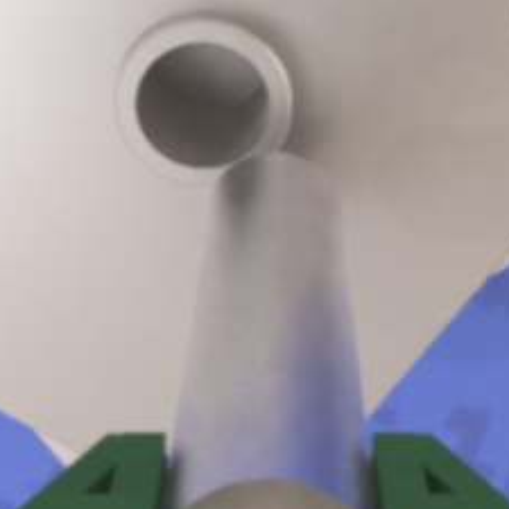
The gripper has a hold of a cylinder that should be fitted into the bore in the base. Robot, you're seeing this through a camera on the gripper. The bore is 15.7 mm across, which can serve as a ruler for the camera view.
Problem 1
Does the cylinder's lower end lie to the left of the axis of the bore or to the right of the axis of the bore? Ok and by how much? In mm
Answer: right, 9 mm

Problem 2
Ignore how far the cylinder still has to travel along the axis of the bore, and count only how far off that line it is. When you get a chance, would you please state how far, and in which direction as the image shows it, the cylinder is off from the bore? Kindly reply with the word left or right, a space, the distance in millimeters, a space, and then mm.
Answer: right 9 mm

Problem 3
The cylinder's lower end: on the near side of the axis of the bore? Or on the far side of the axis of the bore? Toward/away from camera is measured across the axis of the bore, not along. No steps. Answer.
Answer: far side

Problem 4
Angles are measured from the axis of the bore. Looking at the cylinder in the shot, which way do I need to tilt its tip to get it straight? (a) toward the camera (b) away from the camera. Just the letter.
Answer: a

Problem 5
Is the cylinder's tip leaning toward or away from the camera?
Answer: It's leaning away from the camera.

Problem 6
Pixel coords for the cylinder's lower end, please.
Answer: [273, 216]

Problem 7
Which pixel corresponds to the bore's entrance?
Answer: [202, 106]

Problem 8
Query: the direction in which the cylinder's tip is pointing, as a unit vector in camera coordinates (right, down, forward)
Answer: [0.01, -0.35, 0.94]

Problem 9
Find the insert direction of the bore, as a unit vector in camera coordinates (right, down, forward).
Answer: [0.00, -0.43, 0.90]

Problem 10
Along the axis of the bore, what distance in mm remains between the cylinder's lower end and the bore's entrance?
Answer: 8 mm

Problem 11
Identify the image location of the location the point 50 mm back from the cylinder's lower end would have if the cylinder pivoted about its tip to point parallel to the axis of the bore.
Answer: [277, 490]

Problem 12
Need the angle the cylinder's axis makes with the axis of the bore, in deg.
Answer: 4.6 degrees

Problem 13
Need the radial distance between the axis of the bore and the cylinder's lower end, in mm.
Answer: 13 mm
